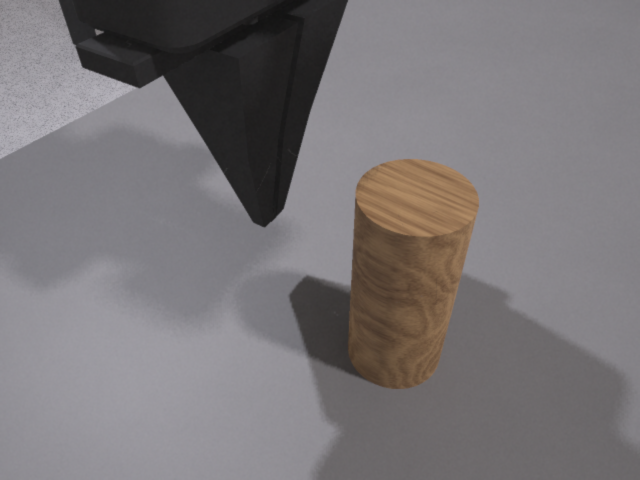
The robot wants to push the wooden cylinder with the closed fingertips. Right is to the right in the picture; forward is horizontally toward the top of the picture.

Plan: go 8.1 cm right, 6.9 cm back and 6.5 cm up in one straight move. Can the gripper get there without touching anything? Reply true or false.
false
